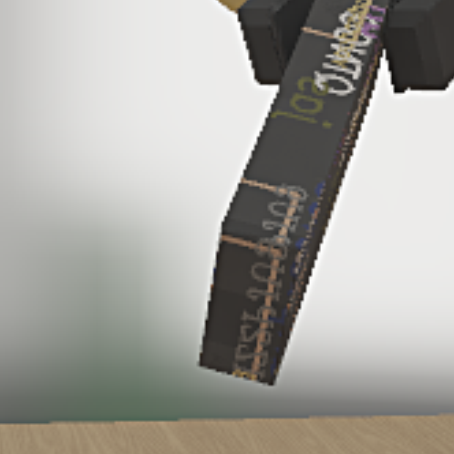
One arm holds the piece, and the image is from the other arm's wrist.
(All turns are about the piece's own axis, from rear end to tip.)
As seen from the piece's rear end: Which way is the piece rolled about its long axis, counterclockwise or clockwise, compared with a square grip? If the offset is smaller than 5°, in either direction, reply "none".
Counterclockwise

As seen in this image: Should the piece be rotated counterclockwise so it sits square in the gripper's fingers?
Yes

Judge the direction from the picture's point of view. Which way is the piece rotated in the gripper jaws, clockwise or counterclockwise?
Clockwise

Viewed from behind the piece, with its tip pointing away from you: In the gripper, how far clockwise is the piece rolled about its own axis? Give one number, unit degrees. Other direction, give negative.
-25
